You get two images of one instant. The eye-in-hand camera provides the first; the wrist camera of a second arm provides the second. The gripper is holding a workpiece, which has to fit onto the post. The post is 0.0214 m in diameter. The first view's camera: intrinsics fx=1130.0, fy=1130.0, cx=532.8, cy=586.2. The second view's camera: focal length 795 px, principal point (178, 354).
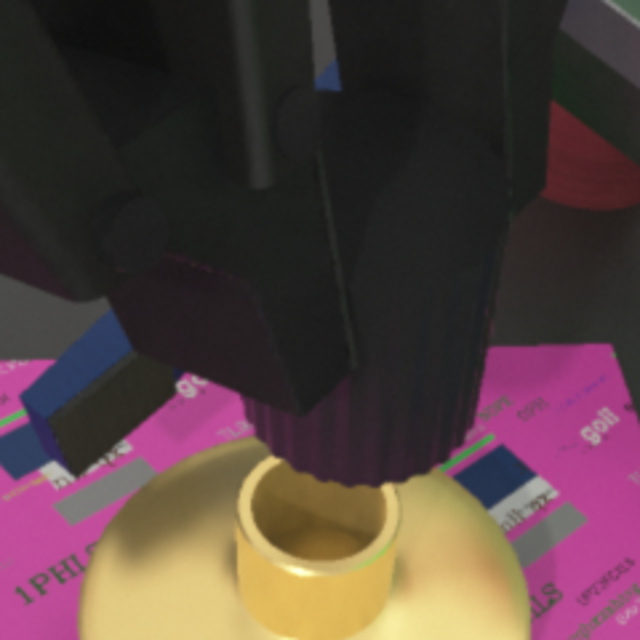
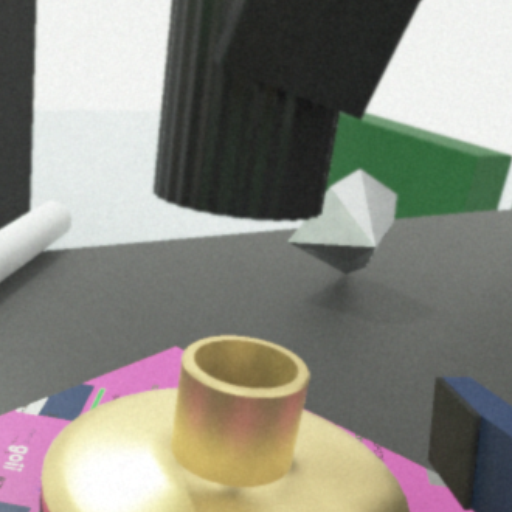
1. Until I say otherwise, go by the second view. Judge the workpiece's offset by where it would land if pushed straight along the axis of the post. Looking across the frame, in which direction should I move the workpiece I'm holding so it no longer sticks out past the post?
To the right.
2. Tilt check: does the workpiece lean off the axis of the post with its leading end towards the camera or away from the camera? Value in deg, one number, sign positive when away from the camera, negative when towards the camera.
-4
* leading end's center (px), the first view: (361, 391)
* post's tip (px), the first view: (320, 506)
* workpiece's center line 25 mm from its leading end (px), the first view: (368, 213)
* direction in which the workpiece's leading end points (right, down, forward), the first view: [-0.16, 0.50, 0.85]
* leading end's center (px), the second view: (237, 200)
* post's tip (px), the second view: (246, 362)
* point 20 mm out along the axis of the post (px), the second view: (265, 247)
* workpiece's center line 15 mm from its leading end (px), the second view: (251, 97)
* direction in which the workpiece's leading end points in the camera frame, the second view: [-0.11, 0.92, 0.38]
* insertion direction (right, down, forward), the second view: [-0.11, 0.89, 0.44]
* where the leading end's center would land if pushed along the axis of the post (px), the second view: (214, 357)
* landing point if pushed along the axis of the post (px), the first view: (347, 532)
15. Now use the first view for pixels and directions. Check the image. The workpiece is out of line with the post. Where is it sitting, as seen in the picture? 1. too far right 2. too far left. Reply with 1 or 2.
1
